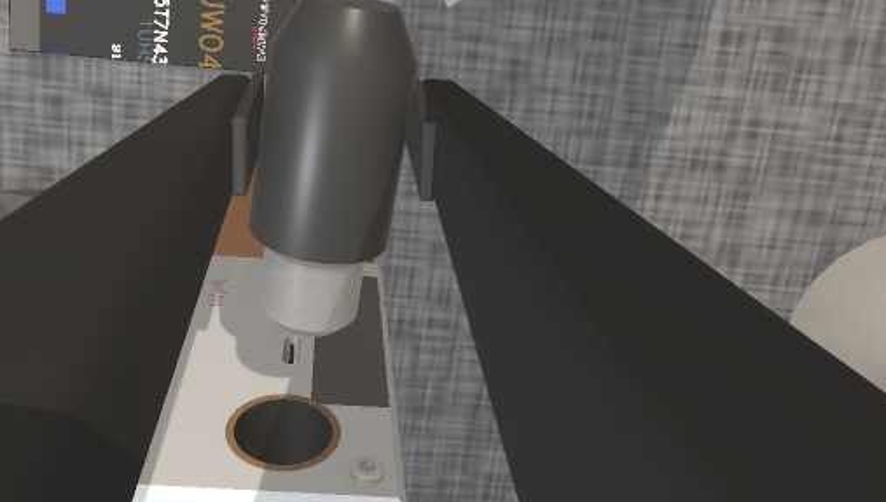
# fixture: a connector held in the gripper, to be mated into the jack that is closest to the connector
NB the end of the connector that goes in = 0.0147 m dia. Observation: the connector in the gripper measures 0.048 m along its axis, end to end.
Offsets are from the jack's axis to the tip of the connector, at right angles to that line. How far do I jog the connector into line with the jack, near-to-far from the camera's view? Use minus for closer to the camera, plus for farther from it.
+0.6 mm
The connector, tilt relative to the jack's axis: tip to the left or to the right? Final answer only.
Left
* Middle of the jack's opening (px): (283,430)
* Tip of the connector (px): (305,317)
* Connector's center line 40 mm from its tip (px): (344,56)
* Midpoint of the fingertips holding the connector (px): (335,107)
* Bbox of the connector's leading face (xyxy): [271, 300, 339, 336]
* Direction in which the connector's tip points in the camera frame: [-0.14, 0.96, 0.24]
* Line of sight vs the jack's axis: 52°
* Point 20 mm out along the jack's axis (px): (287,314)
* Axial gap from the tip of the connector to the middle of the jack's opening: 19.9 mm
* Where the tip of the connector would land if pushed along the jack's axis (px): (300,433)
